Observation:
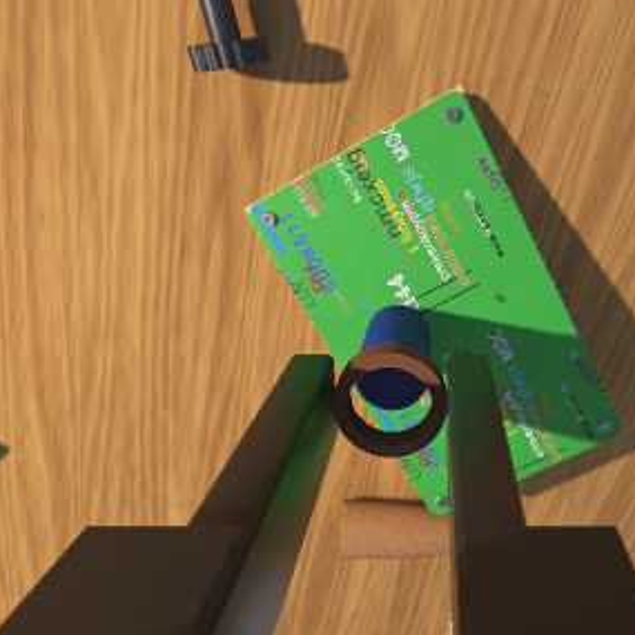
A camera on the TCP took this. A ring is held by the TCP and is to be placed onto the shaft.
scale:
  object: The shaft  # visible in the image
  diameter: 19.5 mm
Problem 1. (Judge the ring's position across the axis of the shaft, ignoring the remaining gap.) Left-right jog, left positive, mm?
1.0 mm
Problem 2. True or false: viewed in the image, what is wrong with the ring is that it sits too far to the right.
True
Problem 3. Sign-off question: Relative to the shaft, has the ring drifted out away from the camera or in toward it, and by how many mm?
Out away from the camera, 4.0 mm
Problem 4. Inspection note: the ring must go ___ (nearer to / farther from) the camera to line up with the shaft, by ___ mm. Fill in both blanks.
Nearer to, 4.0 mm
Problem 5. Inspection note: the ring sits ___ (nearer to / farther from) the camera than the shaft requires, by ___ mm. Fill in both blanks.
Farther from, 4.0 mm
